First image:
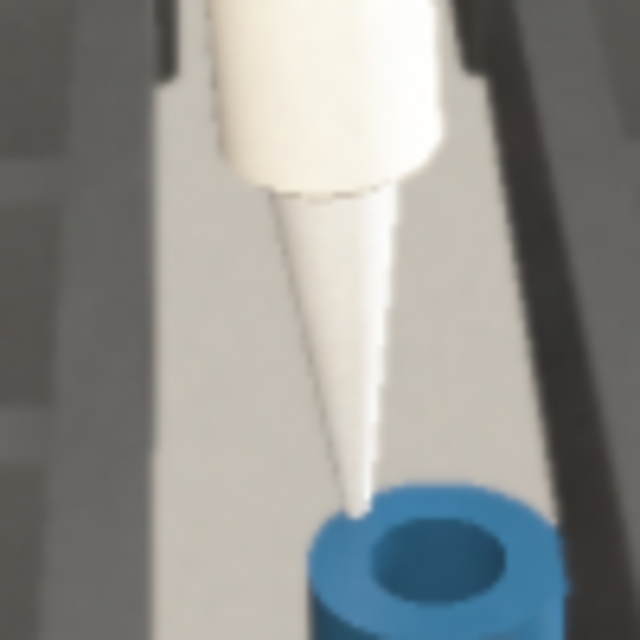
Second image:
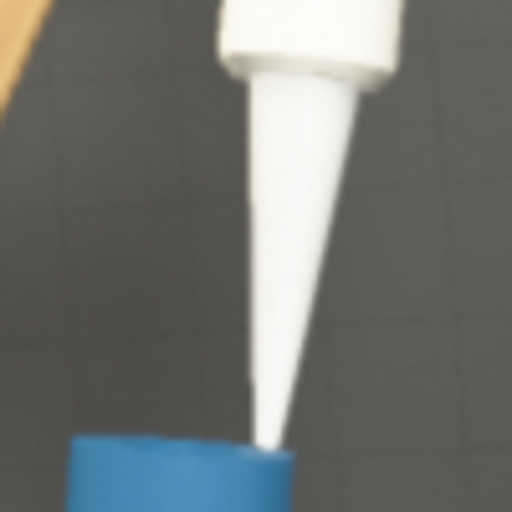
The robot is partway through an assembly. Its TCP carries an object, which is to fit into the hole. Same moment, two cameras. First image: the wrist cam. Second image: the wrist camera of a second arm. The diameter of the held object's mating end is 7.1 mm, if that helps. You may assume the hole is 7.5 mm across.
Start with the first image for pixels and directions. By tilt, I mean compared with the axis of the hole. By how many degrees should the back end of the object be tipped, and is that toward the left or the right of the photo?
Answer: 3°, toward the right.
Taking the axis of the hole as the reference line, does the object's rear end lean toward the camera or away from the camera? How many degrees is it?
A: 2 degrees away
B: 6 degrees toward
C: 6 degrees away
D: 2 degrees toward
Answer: A
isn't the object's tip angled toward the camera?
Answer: yes
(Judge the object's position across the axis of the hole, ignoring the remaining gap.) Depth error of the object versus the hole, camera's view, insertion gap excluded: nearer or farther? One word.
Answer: farther
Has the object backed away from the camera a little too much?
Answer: Yes
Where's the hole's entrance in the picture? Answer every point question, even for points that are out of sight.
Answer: [436, 560]
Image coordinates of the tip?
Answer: [355, 509]
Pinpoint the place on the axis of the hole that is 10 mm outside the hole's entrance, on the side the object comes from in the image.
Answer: [437, 416]
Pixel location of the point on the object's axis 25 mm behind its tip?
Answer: [327, 126]
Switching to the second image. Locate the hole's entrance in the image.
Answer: [183, 447]
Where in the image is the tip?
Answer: [266, 446]
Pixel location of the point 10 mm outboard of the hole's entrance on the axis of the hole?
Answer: [194, 286]
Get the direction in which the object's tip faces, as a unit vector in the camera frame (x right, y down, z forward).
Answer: [-0.11, 0.99, -0.04]
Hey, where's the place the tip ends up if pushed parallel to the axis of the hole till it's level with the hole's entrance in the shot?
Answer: [266, 449]
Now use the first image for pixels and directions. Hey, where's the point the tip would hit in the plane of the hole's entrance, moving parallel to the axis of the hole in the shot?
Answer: [356, 512]
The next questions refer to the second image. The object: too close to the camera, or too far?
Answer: Too far
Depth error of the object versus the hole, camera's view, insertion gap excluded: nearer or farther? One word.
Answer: farther
